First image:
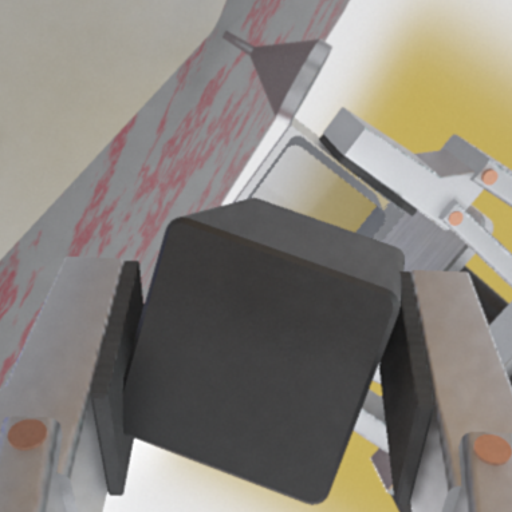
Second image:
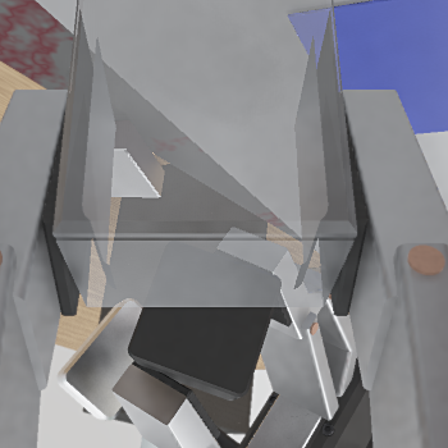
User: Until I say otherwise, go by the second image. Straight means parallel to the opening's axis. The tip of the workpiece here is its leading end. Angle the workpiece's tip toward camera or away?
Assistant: away

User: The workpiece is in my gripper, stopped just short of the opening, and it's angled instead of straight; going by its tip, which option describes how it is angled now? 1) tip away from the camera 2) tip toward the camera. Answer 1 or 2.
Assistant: 2
